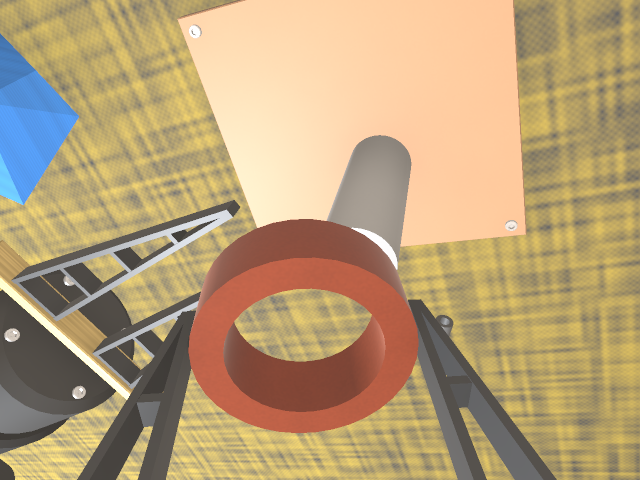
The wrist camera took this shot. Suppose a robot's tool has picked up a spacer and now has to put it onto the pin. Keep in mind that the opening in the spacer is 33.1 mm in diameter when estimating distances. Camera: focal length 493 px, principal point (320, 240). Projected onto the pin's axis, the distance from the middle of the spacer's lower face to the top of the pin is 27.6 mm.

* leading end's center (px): (302, 308)
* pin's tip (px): (355, 263)
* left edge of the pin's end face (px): (315, 251)
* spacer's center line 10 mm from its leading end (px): (304, 336)
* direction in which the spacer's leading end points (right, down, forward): [-0.06, -0.49, 0.87]
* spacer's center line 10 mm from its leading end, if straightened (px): (292, 338)
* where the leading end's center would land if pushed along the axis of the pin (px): (326, 241)
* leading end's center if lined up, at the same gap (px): (337, 332)

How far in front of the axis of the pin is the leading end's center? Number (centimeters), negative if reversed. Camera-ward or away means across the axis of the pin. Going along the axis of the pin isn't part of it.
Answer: 0.43

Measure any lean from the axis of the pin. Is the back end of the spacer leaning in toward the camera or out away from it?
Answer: toward

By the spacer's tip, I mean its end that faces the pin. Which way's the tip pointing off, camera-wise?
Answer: Away from the camera.

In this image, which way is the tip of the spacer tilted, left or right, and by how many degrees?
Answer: Left, 14 degrees

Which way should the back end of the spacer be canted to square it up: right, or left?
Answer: It should be canted left.
